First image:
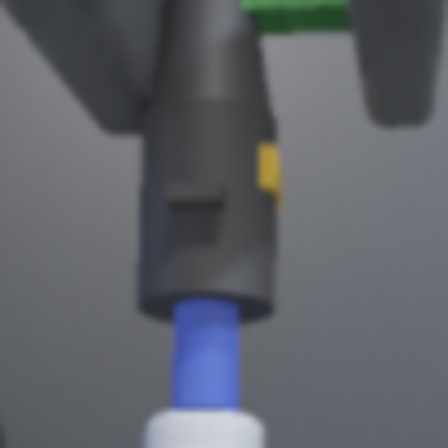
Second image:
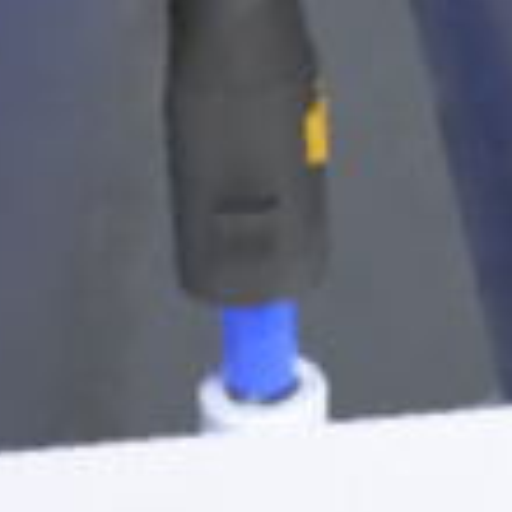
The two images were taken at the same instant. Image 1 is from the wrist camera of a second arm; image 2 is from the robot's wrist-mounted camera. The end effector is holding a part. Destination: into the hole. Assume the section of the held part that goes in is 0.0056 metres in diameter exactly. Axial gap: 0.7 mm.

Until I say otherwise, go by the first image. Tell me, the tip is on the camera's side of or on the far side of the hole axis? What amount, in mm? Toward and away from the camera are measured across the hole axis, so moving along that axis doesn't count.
camera's side, 0.1 mm
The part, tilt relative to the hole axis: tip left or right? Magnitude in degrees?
0°
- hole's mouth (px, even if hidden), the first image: (204,421)
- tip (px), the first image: (204,413)
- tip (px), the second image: (261,376)
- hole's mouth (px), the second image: (262,384)
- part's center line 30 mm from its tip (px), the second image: (235,22)
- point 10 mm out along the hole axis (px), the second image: (254,268)
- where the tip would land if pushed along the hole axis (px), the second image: (262,385)
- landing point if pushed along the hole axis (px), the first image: (204,421)
